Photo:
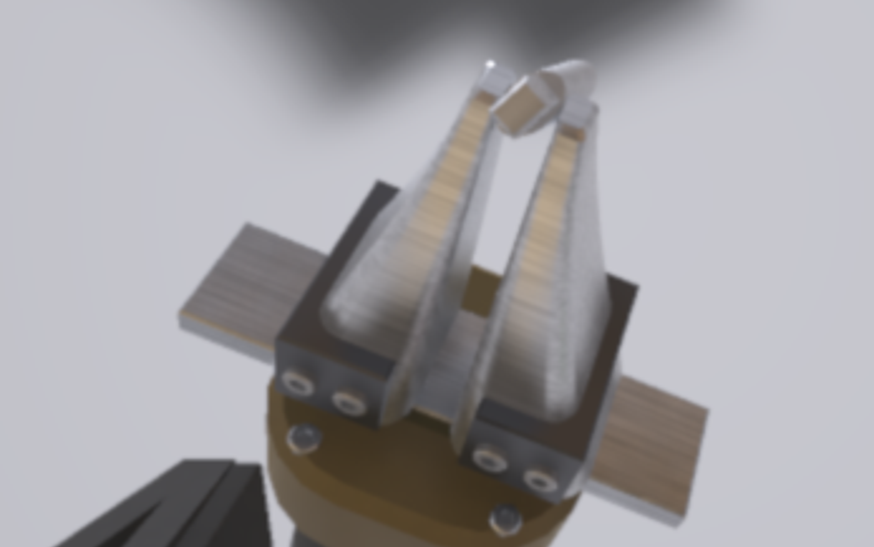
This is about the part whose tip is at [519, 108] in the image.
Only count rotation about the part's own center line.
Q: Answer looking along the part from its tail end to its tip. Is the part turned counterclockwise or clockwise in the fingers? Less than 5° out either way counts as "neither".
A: counterclockwise

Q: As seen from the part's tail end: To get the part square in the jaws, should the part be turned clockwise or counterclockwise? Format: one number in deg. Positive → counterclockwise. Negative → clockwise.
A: -27

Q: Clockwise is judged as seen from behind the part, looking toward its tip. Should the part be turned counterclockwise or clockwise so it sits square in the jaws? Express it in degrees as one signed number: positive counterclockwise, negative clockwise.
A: -27
